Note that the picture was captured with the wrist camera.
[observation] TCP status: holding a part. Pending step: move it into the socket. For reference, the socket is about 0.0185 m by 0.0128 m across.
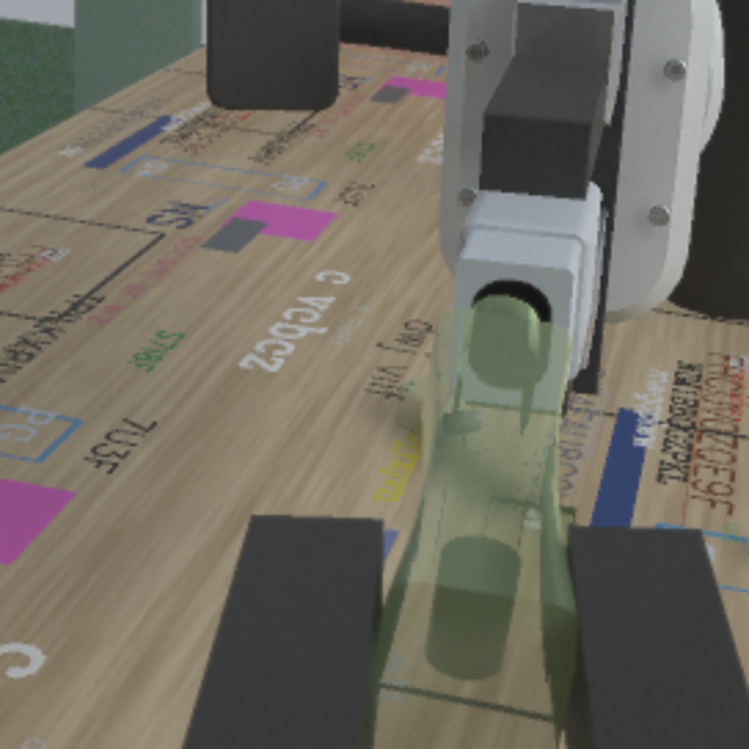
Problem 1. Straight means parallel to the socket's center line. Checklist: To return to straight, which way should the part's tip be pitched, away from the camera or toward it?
The tip should be pitched 2° toward the camera.
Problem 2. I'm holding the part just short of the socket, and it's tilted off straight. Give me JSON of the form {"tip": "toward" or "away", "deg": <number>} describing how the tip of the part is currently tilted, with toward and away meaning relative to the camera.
{"tip": "away", "deg": 2}
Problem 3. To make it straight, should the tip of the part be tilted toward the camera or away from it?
The tip should be tilted 2° toward the camera.
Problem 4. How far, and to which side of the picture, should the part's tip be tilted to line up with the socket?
5° to the right
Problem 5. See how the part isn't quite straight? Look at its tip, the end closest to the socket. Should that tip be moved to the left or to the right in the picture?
Right
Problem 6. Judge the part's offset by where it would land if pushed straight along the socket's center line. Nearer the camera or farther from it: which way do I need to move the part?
Farther from it.
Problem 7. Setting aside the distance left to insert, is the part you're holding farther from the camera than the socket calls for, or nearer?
Nearer
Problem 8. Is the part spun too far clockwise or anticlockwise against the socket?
clockwise
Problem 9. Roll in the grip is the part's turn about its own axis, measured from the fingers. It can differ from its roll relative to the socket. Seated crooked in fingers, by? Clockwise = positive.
+7°
